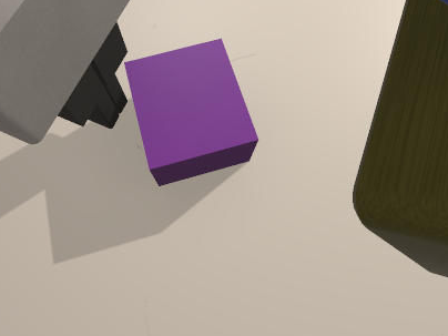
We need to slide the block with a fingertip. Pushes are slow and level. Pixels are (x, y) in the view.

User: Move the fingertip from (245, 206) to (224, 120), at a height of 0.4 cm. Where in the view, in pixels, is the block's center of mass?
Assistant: (189, 114)

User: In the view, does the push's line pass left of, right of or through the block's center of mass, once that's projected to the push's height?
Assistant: Right of it

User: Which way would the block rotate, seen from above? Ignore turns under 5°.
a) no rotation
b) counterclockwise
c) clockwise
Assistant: b
